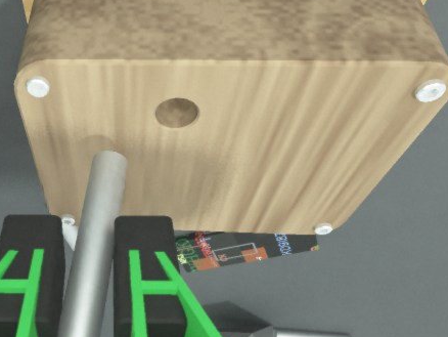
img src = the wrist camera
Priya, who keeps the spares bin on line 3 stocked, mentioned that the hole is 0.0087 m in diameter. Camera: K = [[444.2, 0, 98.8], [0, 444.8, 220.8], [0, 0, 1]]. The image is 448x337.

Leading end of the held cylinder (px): x=110, y=160
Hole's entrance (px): x=176, y=115
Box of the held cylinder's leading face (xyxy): [93, 149, 127, 170]
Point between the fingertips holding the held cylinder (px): x=88, y=243
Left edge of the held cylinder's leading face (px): x=93, y=158
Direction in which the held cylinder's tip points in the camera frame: [0.16, -0.88, 0.46]
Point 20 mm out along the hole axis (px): x=178, y=196
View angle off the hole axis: 46°
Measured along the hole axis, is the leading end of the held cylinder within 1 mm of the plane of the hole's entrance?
No
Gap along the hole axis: 5.8 mm
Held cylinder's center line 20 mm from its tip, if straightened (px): x=104, y=242
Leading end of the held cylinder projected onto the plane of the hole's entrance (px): x=112, y=139
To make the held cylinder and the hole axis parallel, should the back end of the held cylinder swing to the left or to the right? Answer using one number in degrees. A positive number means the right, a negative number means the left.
+5
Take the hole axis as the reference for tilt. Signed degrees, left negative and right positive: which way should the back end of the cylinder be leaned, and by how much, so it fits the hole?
+5°
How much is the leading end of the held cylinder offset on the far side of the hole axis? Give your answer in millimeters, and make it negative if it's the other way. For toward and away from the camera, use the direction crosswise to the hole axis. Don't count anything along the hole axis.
+7.8
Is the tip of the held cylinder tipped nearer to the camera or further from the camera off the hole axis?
Nearer
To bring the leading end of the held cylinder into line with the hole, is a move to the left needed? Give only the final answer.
No
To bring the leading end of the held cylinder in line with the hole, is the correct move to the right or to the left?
Right
